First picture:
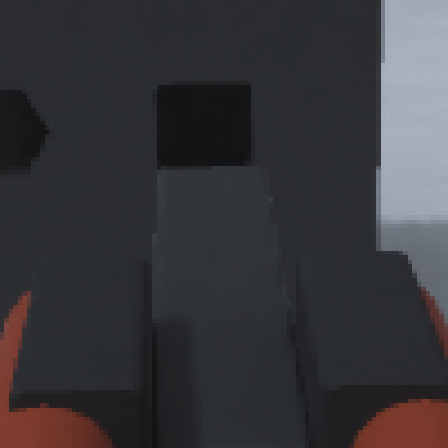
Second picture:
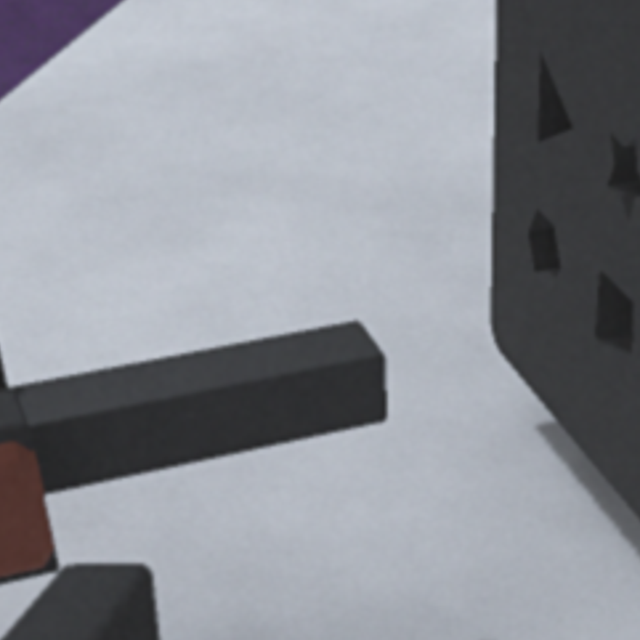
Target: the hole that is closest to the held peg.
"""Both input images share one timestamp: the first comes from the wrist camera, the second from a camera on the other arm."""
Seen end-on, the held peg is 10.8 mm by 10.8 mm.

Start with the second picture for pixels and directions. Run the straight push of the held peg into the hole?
Yes. It's lined up and straight, so slide it straight in.
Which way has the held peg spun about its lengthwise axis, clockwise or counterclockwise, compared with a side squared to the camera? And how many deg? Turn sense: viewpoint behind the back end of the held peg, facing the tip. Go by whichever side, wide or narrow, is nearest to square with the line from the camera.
Clockwise, 32.2°
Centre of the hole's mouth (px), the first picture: [204, 131]
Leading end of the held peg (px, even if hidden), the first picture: [211, 217]
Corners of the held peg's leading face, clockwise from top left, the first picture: [162, 171], [260, 169], [260, 263], [164, 264]
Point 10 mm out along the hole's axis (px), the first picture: [206, 152]
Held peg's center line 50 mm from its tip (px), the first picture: [224, 403]
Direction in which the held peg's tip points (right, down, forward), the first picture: [0.00, -0.37, 0.93]
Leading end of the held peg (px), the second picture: [374, 370]
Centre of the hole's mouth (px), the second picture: [614, 322]
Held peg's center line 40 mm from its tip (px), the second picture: [82, 429]
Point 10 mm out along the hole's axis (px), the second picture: [551, 334]
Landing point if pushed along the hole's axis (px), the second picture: [614, 322]
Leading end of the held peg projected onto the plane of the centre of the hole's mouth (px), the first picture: [204, 131]
